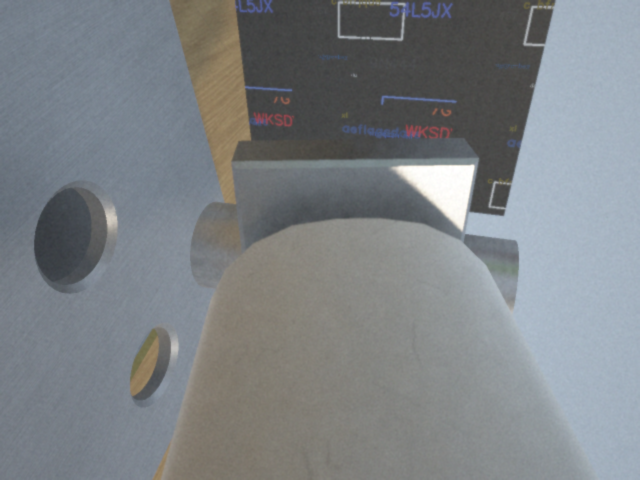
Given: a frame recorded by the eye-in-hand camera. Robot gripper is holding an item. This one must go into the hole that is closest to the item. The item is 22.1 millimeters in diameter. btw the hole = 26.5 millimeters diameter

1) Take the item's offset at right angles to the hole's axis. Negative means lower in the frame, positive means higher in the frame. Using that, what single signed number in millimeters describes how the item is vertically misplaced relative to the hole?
+3.4 mm
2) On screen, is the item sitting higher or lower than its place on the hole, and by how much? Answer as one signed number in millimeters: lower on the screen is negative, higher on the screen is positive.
+3.4 mm
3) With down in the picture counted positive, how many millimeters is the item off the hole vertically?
-3.4 mm
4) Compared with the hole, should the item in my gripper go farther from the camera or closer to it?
It should go closer to the camera.
